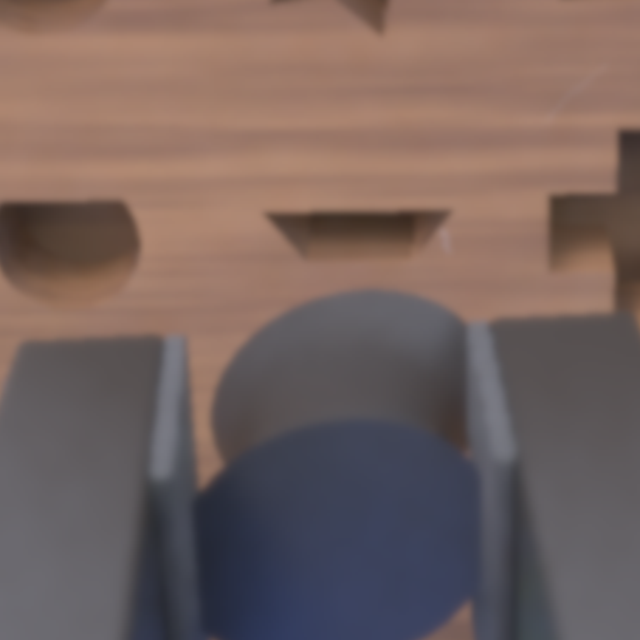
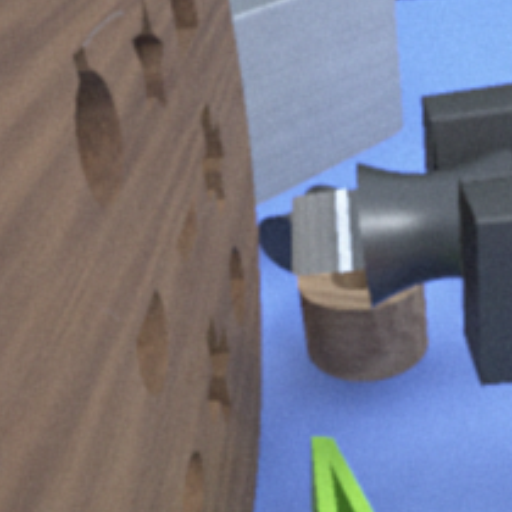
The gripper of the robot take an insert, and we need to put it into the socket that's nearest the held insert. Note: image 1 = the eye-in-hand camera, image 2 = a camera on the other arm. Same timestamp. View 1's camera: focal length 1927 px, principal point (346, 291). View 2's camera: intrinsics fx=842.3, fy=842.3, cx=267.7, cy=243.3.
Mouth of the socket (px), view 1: (359, 236)
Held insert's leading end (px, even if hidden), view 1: (357, 347)
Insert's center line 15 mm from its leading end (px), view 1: (346, 438)
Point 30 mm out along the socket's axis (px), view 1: (340, 413)
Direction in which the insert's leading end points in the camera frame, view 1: [0.05, -0.39, 0.92]
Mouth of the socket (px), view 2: (188, 233)
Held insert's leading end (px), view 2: (294, 241)
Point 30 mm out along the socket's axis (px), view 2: (407, 214)
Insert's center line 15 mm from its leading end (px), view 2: (403, 229)
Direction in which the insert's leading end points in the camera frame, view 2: [-0.98, 0.12, 0.17]
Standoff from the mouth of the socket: 14.4 mm
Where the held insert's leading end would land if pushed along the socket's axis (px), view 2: (193, 250)
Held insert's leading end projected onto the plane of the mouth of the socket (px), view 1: (364, 268)

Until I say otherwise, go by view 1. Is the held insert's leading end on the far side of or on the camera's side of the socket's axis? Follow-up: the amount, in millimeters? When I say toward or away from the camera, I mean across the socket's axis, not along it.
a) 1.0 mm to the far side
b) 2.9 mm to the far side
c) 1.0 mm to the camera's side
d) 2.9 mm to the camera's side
b

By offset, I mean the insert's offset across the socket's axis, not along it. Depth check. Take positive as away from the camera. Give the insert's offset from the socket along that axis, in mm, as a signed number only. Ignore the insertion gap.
+2.9

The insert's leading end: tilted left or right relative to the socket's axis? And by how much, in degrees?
Right, 0.5 deg

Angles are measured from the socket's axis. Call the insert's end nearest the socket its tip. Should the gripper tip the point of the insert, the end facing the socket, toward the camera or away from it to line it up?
Toward the camera

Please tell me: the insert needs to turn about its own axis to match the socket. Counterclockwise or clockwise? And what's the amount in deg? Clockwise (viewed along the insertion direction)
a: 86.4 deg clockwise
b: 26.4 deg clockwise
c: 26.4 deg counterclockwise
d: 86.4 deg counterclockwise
b

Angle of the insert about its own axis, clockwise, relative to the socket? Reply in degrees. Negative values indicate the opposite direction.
-26.4

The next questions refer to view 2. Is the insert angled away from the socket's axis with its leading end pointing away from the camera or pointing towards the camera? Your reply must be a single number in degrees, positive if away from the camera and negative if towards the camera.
1.4

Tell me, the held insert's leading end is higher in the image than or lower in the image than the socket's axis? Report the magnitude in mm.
Lower, 2.4 mm

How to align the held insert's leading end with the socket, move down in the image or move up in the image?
Up
